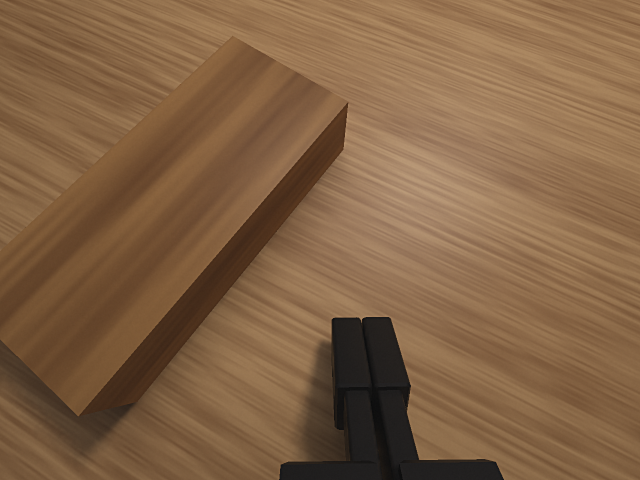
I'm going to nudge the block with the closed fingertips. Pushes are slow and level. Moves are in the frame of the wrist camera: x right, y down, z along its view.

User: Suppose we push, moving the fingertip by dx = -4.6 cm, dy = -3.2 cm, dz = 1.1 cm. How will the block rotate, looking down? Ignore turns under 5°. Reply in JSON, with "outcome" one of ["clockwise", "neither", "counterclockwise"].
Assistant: {"outcome": "neither"}

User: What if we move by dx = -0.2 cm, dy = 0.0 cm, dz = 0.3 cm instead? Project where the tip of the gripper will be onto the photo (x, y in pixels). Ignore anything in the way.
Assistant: [350, 334]

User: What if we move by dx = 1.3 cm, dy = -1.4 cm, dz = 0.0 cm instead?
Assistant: [410, 284]
